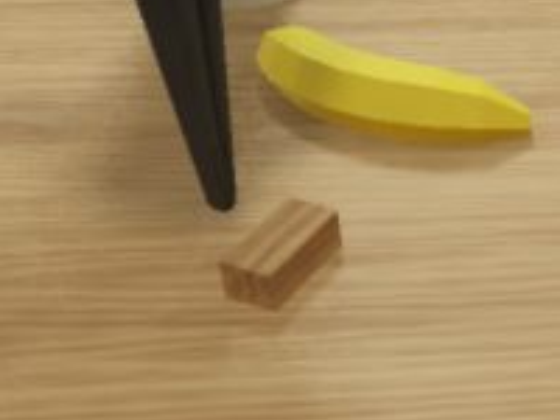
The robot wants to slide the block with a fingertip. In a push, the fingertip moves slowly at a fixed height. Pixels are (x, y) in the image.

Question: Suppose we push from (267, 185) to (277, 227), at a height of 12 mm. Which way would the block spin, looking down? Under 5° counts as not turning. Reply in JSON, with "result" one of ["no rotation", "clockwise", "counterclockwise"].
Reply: {"result": "clockwise"}
